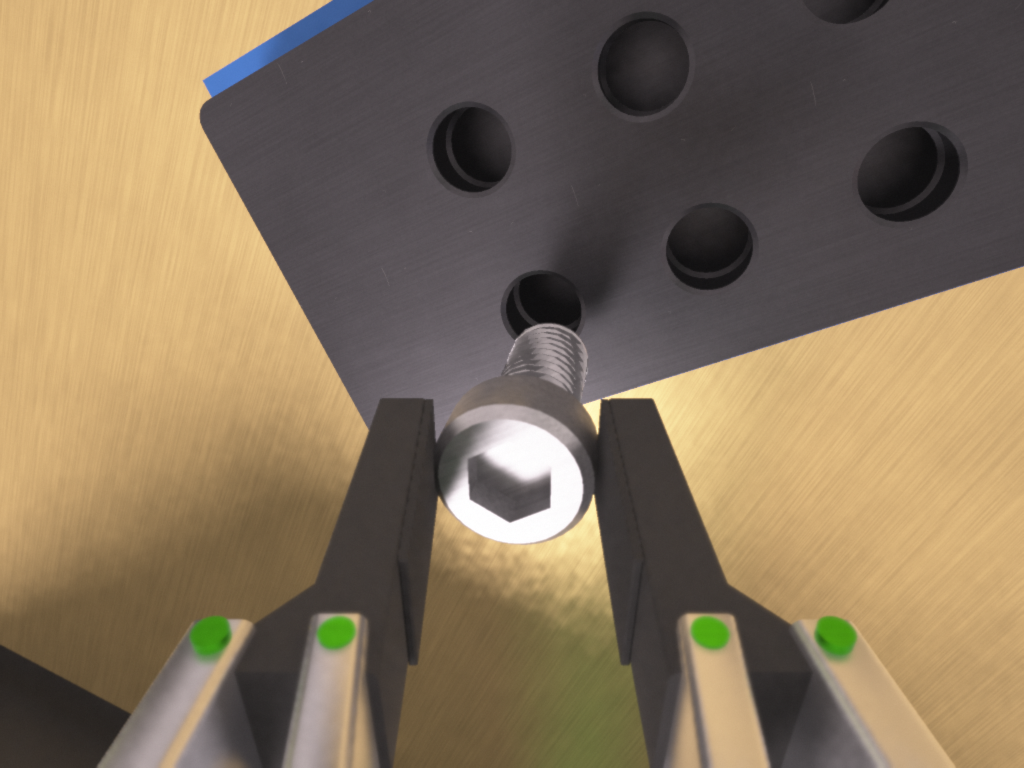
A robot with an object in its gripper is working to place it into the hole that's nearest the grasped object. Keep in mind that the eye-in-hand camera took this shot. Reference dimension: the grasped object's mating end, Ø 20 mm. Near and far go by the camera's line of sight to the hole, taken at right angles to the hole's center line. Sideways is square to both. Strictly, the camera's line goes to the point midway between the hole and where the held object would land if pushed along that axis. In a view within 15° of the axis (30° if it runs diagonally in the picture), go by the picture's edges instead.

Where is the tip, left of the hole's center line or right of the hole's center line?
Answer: right
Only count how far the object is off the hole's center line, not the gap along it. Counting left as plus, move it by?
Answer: 7.3 mm
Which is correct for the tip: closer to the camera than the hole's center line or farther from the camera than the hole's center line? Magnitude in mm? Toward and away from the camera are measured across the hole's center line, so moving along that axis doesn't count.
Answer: farther, 2.9 mm
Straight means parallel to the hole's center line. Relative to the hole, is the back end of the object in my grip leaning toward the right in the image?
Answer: Yes
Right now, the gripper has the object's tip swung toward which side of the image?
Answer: Left
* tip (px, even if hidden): x=550, y=357
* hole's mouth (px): x=542, y=312
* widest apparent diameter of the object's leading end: 71 px
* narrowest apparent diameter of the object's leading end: 64 px
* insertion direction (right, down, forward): [0.23, -0.40, 0.89]
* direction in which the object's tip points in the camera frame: [0.19, -0.43, 0.88]
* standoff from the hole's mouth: 17.9 mm
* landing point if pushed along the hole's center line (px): x=561, y=333
